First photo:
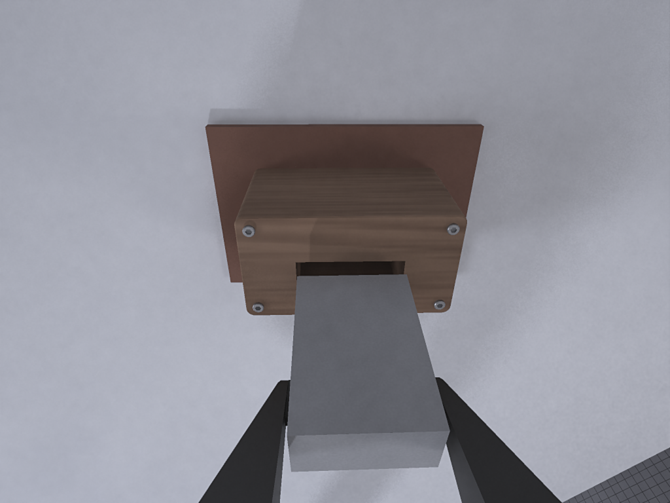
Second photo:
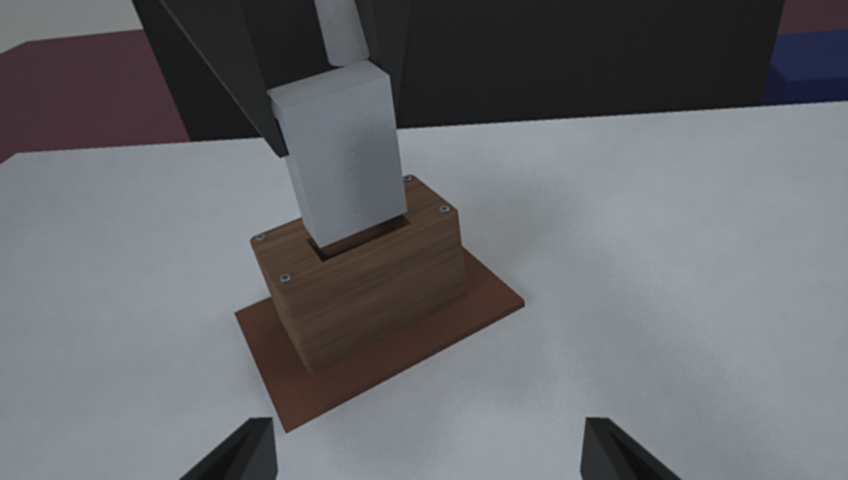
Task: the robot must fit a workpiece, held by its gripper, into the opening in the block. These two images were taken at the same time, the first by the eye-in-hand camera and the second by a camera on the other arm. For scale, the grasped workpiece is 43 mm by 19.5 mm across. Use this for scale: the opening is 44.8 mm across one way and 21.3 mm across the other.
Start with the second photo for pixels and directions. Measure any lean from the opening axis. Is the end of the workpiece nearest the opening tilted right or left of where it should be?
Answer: left
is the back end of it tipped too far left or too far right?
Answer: right
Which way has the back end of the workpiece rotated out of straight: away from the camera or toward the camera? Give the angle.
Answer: Toward the camera, 4°
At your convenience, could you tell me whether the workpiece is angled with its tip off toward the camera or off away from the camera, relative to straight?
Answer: Away
